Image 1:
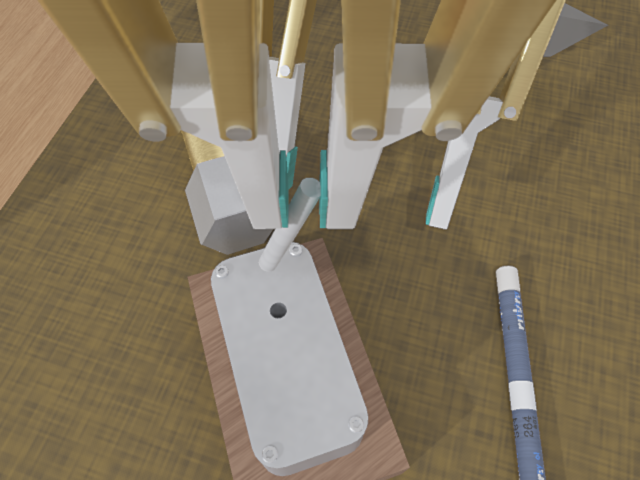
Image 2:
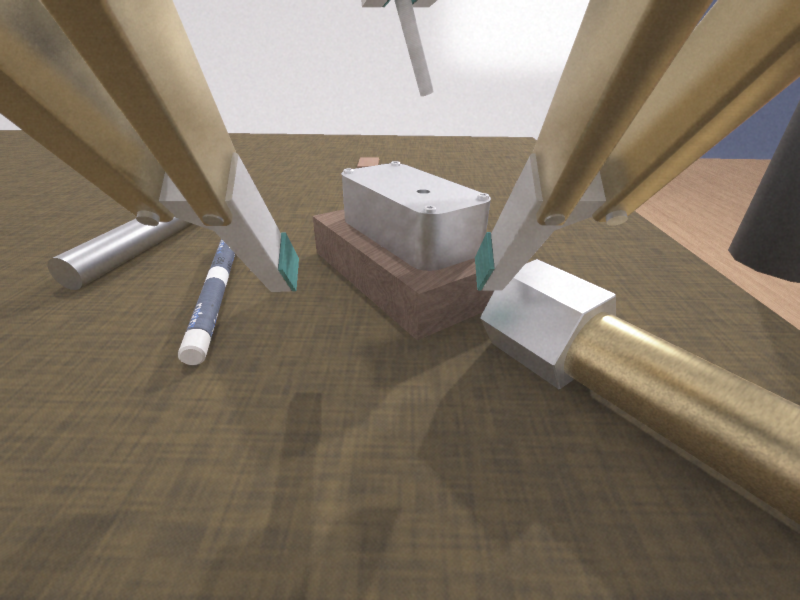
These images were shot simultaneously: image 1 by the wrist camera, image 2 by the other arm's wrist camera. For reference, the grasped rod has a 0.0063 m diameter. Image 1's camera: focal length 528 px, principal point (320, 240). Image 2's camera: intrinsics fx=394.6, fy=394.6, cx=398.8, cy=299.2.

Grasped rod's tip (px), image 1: (267, 263)
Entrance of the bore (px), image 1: (278, 310)
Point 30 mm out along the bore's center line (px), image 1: (271, 279)
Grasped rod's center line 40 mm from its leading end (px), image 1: (305, 198)
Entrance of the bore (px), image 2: (423, 191)
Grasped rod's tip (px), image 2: (427, 93)
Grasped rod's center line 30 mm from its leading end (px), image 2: (406, 14)
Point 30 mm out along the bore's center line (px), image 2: (426, 127)
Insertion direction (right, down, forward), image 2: [-0.01, 0.84, 0.54]
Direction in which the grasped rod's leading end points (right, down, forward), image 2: [0.32, 0.74, 0.60]
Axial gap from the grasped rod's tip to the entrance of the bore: 43.7 mm
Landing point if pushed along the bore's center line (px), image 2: (423, 191)
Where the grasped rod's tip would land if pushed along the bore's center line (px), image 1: (278, 311)
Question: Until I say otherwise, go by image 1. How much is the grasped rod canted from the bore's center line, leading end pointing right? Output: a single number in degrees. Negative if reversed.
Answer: -20
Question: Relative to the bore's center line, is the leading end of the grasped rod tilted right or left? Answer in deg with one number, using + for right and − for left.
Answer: -20
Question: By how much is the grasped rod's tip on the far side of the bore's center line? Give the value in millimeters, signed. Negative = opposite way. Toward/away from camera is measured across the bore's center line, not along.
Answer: -0.6
